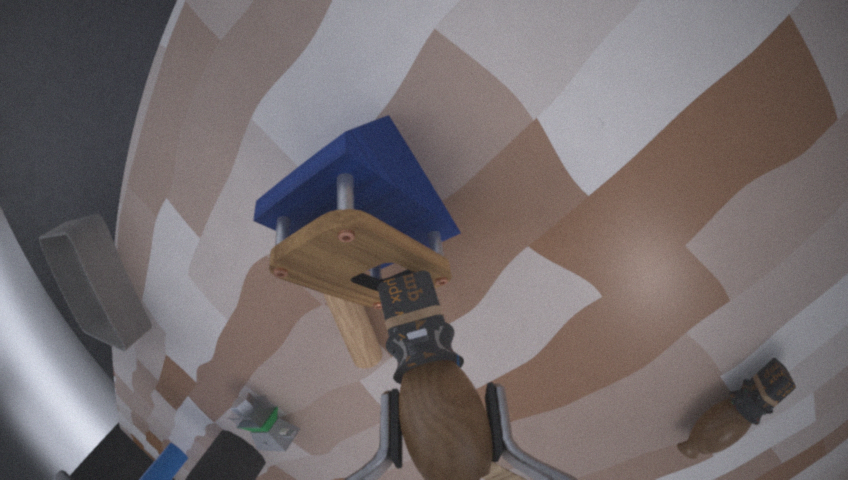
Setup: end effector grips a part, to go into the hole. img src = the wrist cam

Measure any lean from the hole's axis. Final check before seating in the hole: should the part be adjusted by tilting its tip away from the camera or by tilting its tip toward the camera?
It should be adjusted by tilting its tip 5° toward the camera.

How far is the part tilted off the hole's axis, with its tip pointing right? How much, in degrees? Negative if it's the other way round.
-7

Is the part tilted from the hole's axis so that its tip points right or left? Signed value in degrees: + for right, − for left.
-7

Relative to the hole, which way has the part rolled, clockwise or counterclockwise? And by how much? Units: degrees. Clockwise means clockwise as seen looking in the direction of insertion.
31° clockwise

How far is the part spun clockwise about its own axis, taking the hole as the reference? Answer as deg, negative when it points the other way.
31

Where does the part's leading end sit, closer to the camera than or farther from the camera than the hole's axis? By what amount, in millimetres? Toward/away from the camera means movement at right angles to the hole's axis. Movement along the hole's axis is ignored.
6 mm closer

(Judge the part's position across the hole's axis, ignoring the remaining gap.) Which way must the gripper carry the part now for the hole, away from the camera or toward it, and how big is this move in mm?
Away from the camera, 6 mm.

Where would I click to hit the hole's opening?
(385, 278)

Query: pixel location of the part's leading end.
(406, 287)

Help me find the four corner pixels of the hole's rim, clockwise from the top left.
(345, 280), (389, 260), (424, 276), (382, 293)

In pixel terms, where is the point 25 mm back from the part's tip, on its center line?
(425, 357)

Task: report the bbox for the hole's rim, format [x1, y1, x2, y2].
[345, 260, 424, 293]

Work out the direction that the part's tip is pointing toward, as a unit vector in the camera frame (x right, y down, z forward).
[-0.26, -0.80, 0.55]

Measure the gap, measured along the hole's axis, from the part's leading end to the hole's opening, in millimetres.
6

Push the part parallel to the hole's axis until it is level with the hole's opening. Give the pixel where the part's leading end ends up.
(403, 270)

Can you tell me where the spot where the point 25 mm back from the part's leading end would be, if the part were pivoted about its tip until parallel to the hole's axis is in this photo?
(415, 360)
